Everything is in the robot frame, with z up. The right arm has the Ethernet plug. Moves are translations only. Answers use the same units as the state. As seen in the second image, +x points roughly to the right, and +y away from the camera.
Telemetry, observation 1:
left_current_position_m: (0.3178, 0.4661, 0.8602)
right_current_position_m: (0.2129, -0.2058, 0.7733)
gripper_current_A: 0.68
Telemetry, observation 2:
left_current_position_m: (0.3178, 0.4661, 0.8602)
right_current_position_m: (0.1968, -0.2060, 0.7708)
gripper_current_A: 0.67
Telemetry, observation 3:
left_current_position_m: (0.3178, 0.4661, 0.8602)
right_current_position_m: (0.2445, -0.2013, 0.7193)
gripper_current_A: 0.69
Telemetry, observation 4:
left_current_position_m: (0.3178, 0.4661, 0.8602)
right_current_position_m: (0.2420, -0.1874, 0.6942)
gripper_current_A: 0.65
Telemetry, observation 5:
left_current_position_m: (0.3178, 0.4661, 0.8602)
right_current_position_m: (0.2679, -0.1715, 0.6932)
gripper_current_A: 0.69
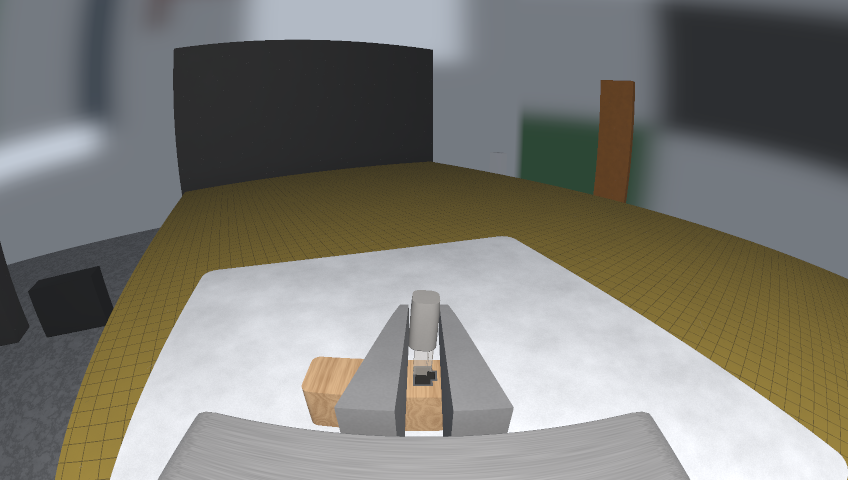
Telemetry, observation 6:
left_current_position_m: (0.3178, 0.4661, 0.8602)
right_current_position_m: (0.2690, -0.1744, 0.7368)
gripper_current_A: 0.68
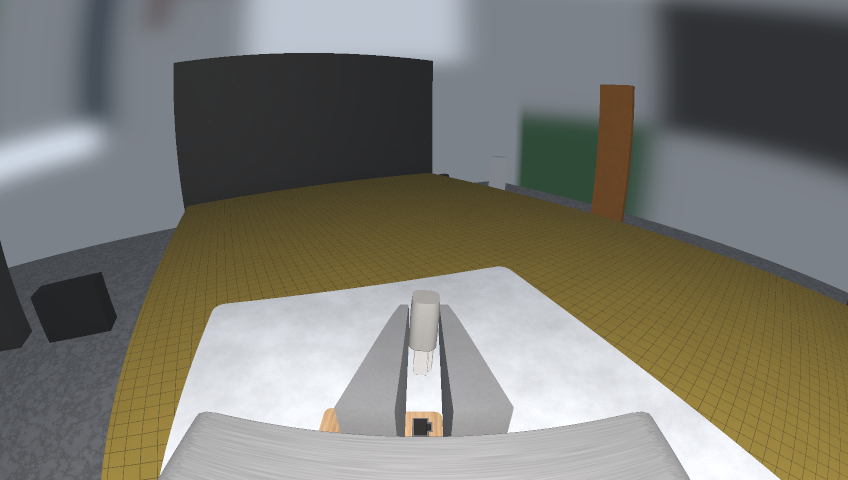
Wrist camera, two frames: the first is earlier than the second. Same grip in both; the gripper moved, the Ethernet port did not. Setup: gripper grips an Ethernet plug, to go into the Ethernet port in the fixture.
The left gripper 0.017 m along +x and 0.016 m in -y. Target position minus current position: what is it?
(0.0170, -0.0160, 0.0000)

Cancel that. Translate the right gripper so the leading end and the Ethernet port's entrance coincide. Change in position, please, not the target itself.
(-0.0003, -0.0021, -0.0443)
